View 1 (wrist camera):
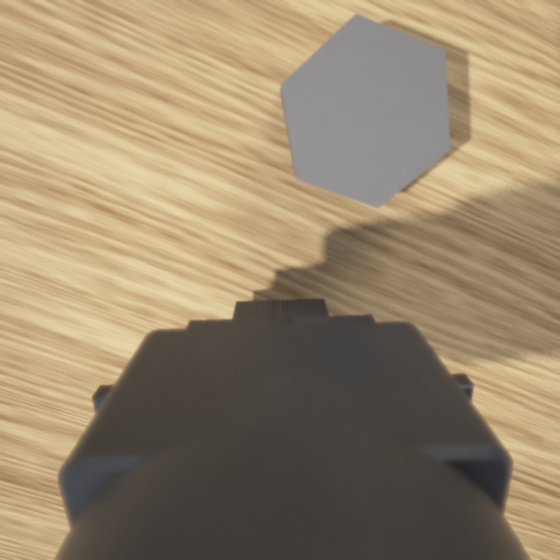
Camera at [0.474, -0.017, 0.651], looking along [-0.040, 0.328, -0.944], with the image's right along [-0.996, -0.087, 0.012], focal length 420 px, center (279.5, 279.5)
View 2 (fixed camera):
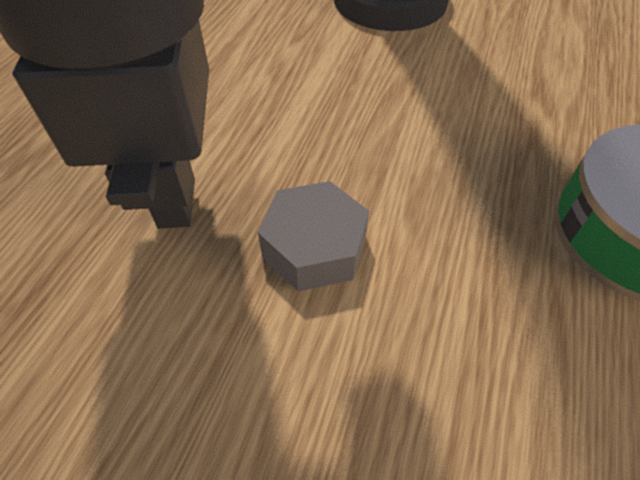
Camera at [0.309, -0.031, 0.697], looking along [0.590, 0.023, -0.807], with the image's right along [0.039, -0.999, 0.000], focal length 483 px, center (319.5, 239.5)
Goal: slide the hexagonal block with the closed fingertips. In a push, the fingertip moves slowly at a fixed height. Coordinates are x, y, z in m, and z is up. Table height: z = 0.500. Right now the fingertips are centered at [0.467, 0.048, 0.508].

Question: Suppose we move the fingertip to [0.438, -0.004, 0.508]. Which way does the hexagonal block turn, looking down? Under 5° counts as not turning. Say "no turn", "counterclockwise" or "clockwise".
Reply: counterclockwise
